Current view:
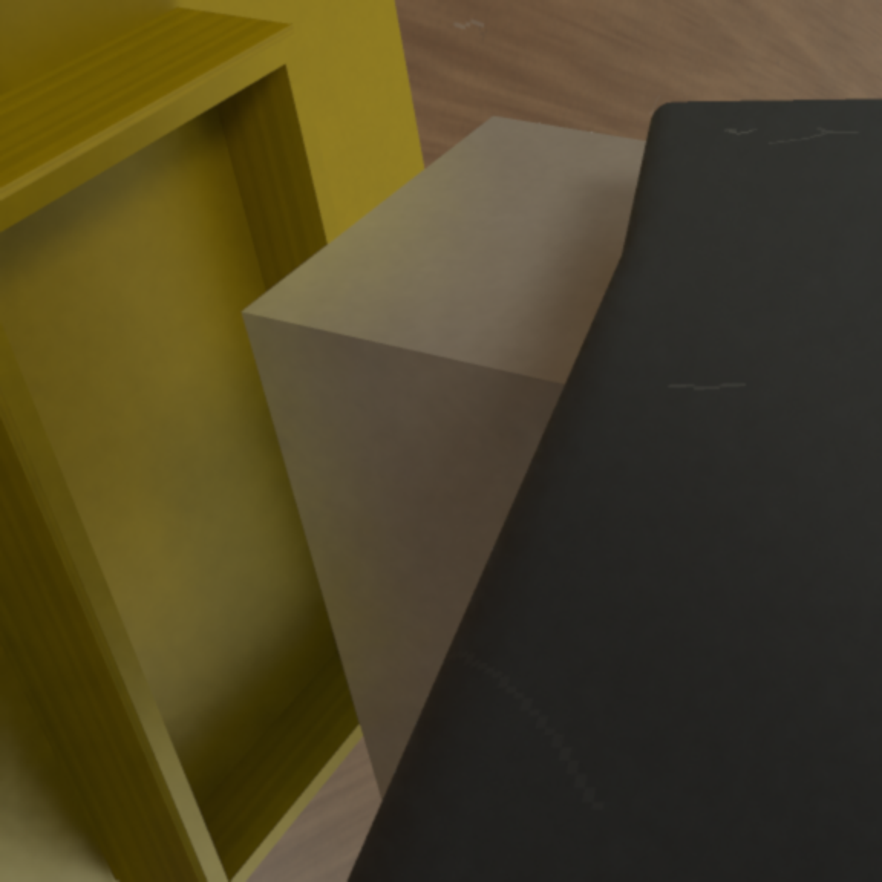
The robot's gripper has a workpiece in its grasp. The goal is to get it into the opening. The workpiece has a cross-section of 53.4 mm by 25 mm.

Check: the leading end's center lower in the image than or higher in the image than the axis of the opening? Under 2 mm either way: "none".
none
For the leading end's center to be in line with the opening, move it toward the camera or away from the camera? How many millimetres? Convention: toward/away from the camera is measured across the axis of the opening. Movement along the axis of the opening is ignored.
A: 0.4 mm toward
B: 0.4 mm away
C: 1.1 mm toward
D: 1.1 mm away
C
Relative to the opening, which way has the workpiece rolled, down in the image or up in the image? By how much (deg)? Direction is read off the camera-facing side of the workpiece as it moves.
0°
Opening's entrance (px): (255, 500)
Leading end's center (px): (450, 549)
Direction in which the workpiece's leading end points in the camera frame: [-0.93, -0.21, 0.29]
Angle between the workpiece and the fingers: 68°
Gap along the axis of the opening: 15.4 mm
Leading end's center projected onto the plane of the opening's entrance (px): (265, 499)
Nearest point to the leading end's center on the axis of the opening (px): (441, 551)
